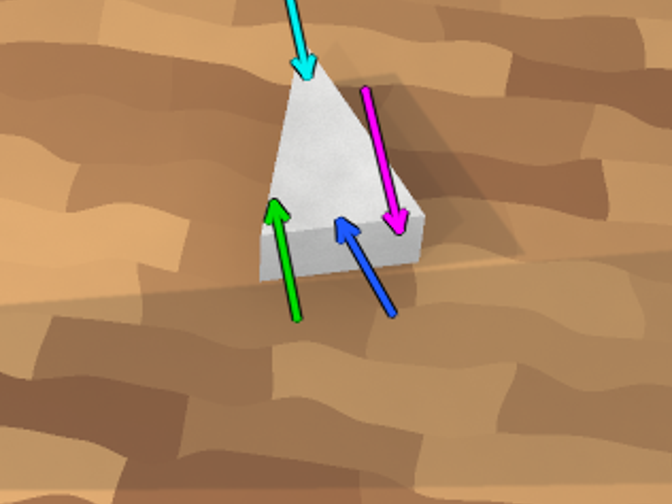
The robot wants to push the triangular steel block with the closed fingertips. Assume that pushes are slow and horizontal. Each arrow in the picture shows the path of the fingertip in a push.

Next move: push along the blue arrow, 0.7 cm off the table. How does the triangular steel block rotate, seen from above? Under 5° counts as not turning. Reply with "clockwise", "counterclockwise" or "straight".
straight
